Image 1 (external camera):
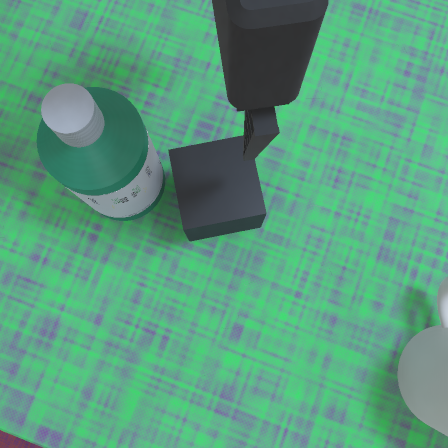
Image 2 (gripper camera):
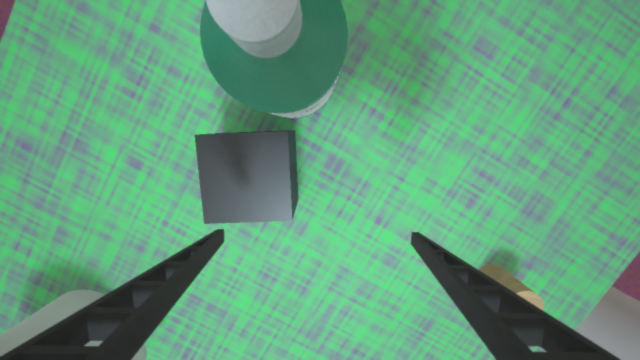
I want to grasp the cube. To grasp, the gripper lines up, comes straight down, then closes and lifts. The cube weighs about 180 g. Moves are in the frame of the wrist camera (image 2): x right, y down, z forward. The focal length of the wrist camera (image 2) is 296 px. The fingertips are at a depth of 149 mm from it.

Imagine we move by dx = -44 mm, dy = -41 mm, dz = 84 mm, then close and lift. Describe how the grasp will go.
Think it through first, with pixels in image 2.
Open fingertips: [203, 163] and [322, 164]
Their height above the table: 16 mm
Way in: clear.
The fingers overlap it by 43 mm from their tips.
Width at the pads: 58 mm
Once gripped, the pads press on it head-on.
Weight: about 180 g
Center of mass: [254, 172], 5 mm horizontally from the middle of where it's gripped
The pads can hold that.
Answer: It's held firmly, and lifts cleanly.
